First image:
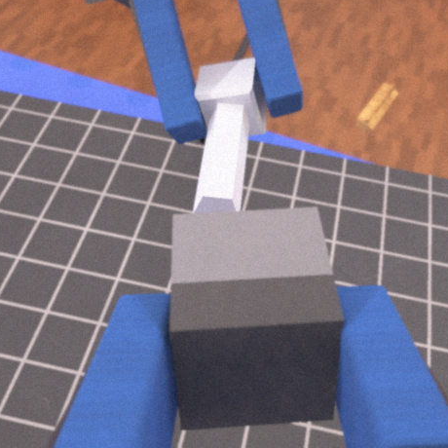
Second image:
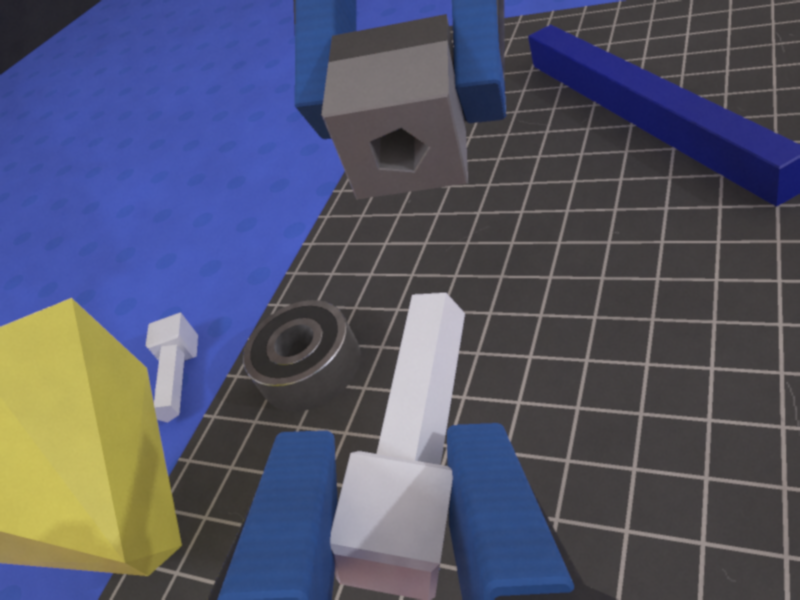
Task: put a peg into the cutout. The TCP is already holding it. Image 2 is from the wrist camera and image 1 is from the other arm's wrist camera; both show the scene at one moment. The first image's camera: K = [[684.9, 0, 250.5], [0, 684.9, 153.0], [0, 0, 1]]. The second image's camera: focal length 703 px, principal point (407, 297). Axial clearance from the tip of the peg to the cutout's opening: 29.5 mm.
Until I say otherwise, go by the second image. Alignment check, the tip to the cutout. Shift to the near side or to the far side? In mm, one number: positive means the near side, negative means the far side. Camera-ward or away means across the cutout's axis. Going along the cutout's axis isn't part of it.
12
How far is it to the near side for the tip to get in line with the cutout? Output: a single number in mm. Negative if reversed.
12
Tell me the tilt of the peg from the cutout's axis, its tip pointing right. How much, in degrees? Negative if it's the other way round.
9
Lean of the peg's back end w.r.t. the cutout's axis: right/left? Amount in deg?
9° left
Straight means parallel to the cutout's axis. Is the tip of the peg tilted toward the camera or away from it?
away
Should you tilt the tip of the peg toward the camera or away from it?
toward
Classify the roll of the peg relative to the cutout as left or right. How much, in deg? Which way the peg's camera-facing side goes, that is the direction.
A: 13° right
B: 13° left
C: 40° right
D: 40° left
A
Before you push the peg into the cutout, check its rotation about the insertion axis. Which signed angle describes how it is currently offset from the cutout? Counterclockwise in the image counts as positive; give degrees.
-13°
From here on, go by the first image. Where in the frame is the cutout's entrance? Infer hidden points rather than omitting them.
(246, 260)
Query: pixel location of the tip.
(216, 211)
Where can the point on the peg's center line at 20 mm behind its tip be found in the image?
(224, 153)
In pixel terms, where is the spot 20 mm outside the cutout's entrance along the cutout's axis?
(239, 190)
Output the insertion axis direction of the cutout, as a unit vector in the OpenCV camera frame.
[0.07, 0.58, -0.81]
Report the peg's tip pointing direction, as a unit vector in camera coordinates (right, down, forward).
[-0.07, 0.65, -0.75]
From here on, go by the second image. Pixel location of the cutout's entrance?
(398, 152)
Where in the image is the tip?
(435, 309)
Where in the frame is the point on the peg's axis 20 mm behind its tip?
(417, 400)
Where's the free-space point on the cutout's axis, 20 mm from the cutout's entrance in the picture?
(395, 228)
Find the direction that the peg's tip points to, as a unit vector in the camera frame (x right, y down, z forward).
[0.18, -0.77, 0.62]
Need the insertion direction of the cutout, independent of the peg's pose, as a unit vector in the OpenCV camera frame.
[0.02, -0.82, 0.57]
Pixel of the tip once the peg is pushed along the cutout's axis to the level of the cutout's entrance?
(434, 194)
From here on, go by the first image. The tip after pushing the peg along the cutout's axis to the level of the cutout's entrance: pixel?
(221, 312)
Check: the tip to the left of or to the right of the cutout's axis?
Left
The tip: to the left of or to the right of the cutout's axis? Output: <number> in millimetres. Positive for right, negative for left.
-5
